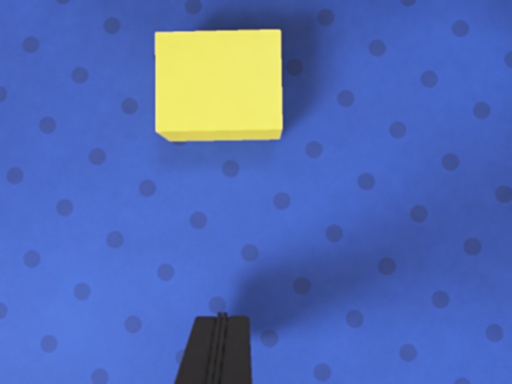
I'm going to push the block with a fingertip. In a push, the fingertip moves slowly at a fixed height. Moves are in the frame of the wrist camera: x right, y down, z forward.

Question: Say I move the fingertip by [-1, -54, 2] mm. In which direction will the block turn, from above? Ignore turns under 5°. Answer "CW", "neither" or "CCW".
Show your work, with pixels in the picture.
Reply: The push goes from [223, 333] to [221, 122].
In the picture, it goes mostly up.
The center of mass is at [221, 89].
The push's line passes through the center of mass.
Pushing up, through the center of mass, slides it with almost no turn.
Answer: neither
